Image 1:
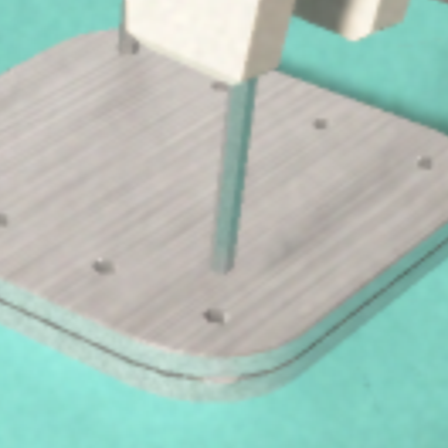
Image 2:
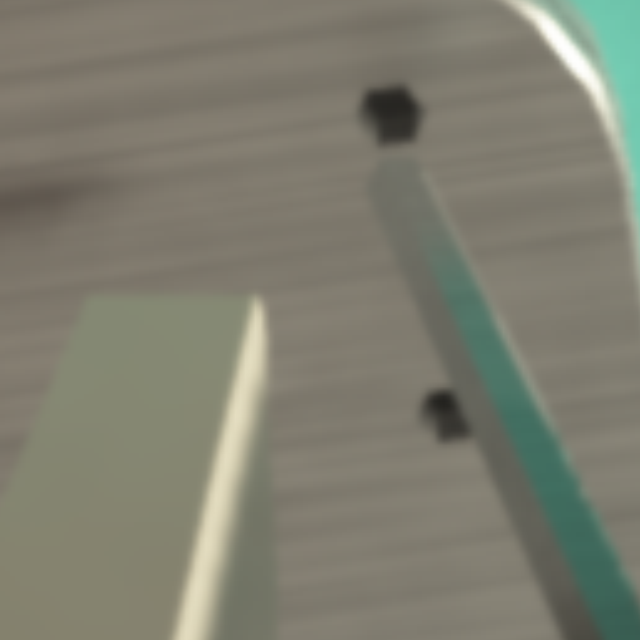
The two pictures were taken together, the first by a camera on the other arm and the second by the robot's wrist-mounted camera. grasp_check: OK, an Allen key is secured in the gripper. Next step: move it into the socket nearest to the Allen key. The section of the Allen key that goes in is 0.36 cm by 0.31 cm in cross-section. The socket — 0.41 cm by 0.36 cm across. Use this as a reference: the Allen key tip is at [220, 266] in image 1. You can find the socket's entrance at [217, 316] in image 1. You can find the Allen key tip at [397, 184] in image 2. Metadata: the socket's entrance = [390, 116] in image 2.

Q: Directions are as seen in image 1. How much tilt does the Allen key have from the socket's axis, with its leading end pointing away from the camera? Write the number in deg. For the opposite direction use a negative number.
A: 12.0
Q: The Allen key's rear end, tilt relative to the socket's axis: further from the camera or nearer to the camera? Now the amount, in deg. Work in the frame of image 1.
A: Nearer, 12.0°
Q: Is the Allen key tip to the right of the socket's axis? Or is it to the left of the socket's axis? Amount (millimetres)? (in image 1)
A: Left, 0.4 mm
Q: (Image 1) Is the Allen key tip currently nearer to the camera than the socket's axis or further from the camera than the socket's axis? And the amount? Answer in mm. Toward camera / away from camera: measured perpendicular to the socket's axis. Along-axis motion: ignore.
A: Nearer, 0.3 mm
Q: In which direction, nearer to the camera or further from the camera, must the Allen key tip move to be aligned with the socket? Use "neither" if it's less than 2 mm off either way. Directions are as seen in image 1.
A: neither
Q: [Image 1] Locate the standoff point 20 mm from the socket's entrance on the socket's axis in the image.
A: [233, 190]
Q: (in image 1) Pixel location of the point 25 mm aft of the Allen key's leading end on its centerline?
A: [237, 123]
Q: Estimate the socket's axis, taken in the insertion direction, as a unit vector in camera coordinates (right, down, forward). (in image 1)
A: [-0.04, 0.77, 0.64]
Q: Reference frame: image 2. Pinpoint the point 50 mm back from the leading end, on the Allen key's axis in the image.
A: [596, 608]
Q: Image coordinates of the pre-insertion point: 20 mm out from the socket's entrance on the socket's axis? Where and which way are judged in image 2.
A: [385, 290]
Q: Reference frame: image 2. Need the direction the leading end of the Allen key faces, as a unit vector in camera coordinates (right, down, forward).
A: [-0.21, -0.32, 0.92]
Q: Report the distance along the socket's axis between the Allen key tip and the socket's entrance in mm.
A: 8.2 mm
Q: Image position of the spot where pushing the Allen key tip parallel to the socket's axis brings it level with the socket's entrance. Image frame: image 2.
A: [399, 117]
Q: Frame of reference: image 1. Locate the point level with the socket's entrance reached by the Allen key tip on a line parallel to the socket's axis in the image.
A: [214, 317]
